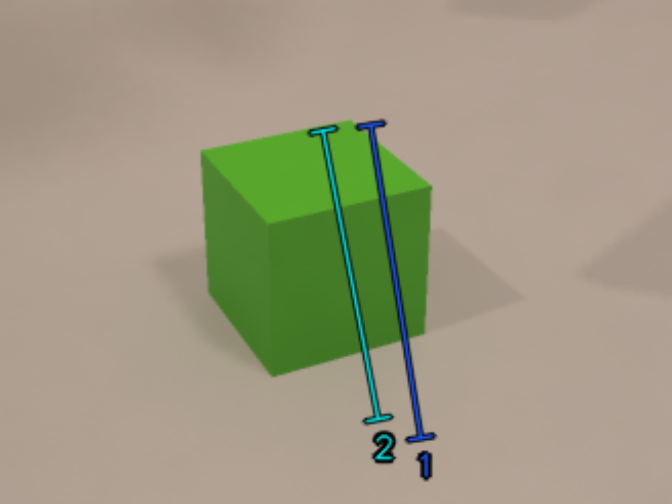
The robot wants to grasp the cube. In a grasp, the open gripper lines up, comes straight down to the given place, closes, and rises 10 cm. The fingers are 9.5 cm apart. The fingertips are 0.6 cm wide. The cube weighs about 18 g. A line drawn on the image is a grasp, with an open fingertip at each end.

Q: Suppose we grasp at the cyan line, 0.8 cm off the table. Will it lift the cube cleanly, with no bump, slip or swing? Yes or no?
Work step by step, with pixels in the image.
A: Open fingertips: (323, 130) and (378, 419)
Way in: clear.
The fingers overlap it by 1.9 cm from their tips.
Width at the pads: 3.1 cm
Once gripped, the pads press on it about 5° from head-on.
Weight: about 18 g
Center of mass: (313, 242), 0.7 cm horizontally from the middle of where it's gripped
The pads can hold that.
Answer: Yes
